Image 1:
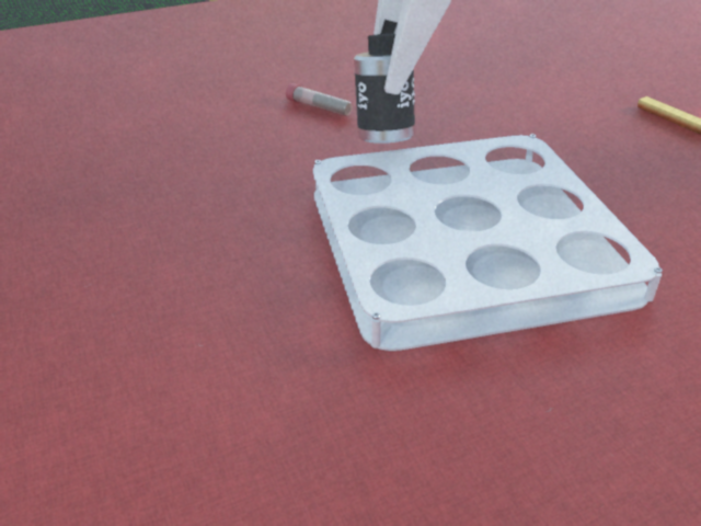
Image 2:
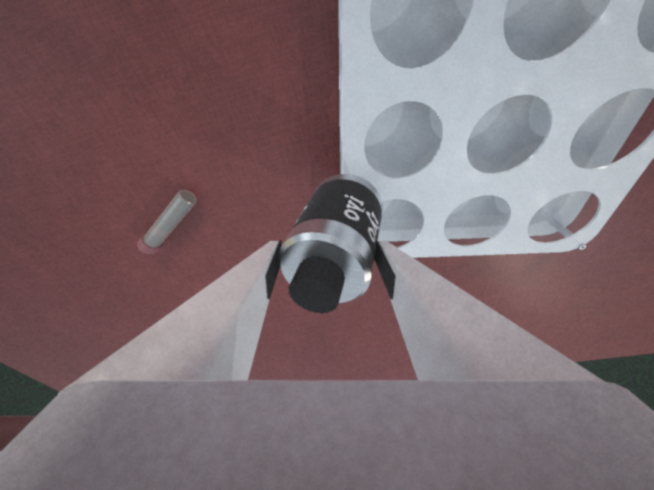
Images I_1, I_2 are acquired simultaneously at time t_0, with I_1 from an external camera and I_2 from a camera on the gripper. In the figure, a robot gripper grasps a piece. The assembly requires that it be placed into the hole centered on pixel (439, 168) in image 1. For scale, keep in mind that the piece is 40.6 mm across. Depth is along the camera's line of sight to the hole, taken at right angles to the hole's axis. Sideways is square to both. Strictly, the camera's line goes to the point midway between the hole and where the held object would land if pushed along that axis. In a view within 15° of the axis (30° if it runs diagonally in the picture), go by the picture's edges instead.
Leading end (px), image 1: (386, 137)
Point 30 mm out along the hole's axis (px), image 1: (442, 129)
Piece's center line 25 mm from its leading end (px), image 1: (385, 101)
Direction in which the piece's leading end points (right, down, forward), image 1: [0.06, 0.92, 0.39]
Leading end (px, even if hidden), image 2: (347, 204)
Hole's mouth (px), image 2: (403, 143)
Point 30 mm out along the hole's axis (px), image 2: (418, 165)
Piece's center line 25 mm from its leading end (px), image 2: (338, 229)
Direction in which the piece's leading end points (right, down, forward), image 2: [0.26, -0.59, 0.76]
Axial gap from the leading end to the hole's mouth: 13 mm
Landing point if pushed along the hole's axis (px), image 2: (346, 194)
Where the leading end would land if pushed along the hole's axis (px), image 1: (386, 152)

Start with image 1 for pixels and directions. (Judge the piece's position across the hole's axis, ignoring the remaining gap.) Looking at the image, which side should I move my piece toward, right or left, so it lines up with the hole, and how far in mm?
Right, 38 mm

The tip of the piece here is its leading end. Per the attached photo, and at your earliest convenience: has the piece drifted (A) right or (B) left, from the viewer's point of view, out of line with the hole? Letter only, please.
B

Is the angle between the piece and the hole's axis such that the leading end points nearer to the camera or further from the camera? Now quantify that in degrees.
14.7° nearer

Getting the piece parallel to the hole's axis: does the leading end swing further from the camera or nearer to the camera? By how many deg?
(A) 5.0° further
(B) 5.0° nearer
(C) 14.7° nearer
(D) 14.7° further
D

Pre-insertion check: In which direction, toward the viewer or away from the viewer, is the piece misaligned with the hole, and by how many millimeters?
Away from the viewer, 20 mm

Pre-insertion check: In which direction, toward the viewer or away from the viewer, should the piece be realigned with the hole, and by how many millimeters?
Toward the viewer, 20 mm

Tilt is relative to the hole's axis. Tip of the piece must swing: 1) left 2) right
1
